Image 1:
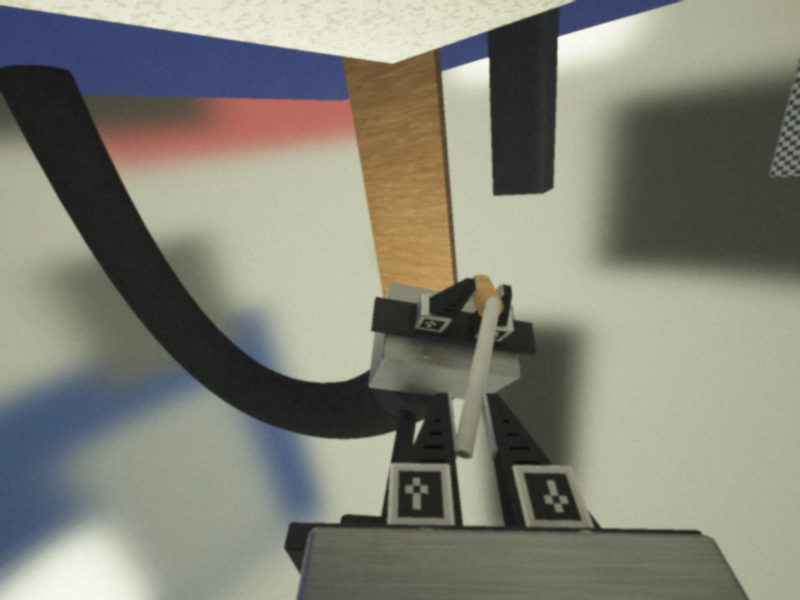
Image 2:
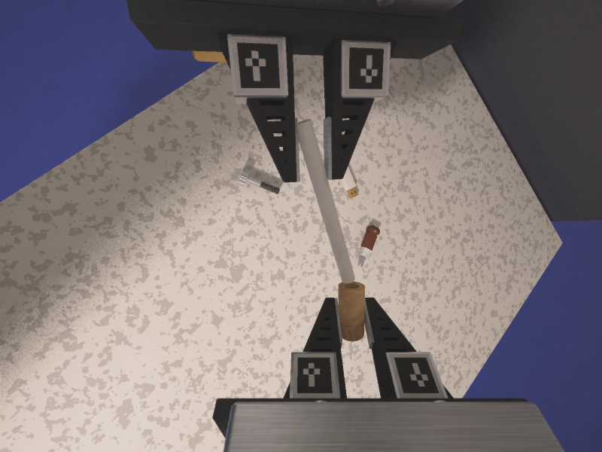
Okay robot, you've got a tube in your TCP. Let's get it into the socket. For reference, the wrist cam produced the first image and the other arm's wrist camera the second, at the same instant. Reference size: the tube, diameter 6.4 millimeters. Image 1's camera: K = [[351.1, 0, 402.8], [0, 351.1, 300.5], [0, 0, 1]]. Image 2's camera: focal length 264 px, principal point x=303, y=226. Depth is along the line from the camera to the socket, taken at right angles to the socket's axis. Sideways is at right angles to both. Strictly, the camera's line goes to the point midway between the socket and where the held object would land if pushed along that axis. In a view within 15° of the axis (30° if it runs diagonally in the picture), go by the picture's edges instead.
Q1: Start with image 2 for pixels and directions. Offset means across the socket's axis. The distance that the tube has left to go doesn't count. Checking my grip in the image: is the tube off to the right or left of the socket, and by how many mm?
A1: Left, 1 mm
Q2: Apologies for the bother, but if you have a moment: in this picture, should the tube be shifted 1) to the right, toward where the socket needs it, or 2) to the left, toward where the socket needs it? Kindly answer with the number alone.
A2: 1
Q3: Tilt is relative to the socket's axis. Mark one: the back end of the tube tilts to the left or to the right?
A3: left
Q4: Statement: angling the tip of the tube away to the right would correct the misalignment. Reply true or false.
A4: false
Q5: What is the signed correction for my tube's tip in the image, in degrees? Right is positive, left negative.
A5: -13°
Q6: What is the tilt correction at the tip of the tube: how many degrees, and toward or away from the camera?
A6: 20° toward the camera
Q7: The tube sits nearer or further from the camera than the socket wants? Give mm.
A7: Further, 4 mm.
